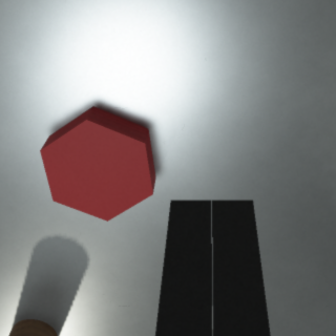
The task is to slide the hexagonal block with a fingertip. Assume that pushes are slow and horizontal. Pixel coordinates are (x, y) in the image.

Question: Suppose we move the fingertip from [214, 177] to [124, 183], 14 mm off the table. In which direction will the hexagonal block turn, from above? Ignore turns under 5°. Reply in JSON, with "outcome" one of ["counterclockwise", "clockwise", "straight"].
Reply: {"outcome": "clockwise"}
